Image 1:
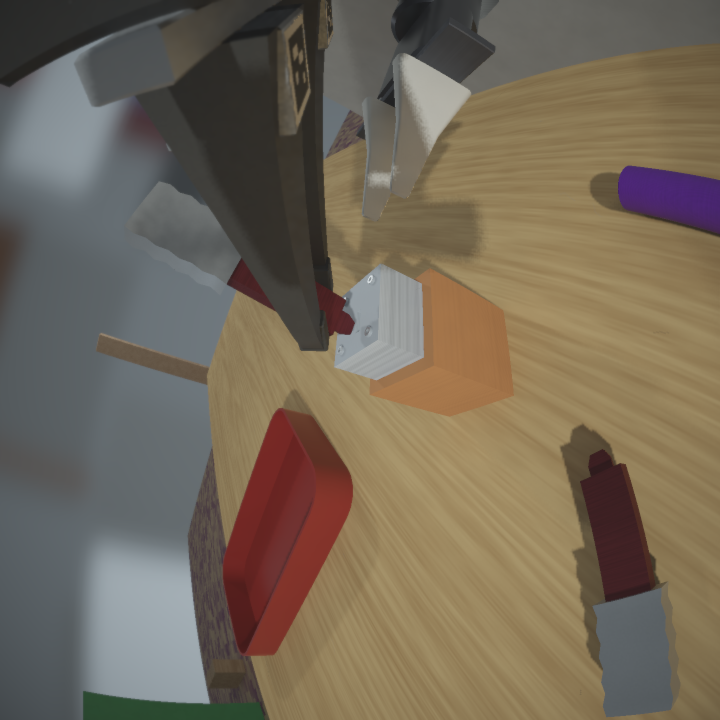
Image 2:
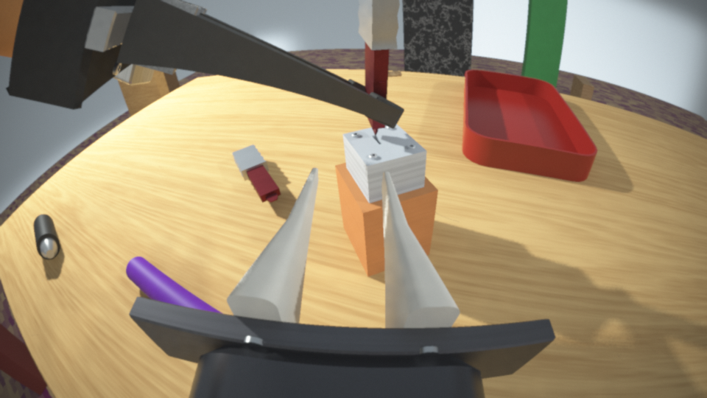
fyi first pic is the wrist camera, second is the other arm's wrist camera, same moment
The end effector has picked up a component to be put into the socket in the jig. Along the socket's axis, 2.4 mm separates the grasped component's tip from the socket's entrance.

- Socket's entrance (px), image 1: [358, 321]
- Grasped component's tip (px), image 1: [352, 328]
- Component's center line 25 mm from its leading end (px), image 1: [298, 297]
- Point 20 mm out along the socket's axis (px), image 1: [314, 304]
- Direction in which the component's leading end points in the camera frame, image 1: [0.80, 0.44, 0.40]
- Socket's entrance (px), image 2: [377, 139]
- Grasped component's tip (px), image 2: [374, 132]
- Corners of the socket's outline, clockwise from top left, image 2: [371, 135], [376, 134], [384, 143], [379, 144]
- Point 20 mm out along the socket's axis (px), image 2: [376, 103]
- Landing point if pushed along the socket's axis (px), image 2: [374, 135]
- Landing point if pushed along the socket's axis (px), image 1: [357, 330]
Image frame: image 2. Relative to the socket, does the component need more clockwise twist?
No.
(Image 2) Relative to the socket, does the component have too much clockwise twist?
Yes.
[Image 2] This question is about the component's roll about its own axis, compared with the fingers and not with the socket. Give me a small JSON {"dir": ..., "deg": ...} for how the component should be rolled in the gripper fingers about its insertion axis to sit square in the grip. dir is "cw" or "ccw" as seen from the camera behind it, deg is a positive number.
{"dir": "ccw", "deg": 12.3}
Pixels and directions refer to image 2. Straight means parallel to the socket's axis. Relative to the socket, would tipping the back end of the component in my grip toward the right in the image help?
No
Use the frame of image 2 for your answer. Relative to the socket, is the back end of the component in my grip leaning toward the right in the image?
Yes
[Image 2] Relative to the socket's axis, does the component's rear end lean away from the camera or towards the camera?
Towards
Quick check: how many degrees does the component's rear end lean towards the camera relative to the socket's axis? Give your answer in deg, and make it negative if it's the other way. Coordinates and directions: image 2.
9.9
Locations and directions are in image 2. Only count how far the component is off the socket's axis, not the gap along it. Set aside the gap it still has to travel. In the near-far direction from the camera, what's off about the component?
It's too far from the camera.
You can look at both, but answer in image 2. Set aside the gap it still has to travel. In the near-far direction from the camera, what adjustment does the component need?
Move it nearer the camera.
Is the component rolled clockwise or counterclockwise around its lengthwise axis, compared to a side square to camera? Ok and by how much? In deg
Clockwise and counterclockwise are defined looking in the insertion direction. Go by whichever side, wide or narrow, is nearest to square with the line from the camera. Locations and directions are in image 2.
Unclear from this view: somewhere between 2.0° clockwise and 26.0° counterclockwise. I'd look again from closer, or from another side.
